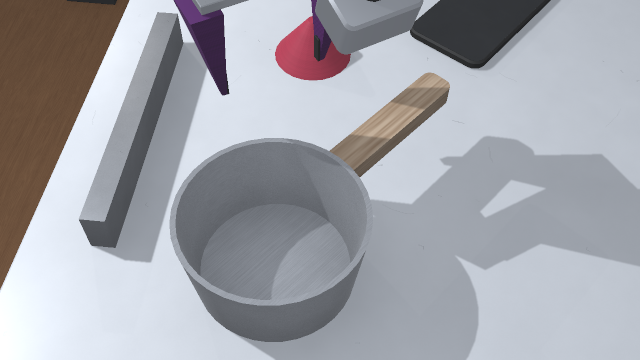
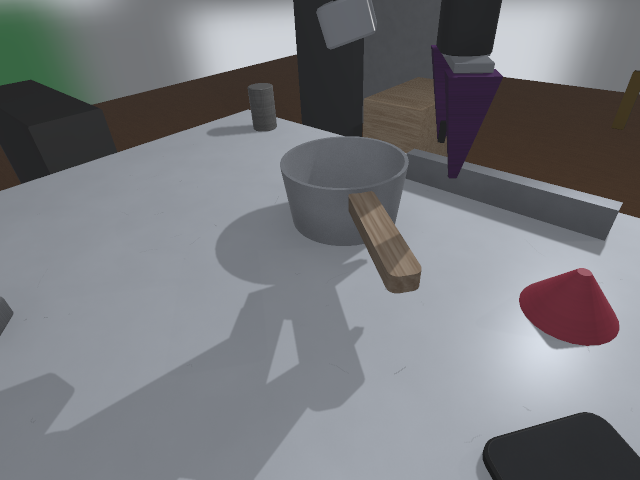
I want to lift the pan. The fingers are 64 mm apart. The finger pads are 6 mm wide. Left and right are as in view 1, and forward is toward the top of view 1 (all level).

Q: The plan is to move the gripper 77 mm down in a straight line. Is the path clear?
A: Yes
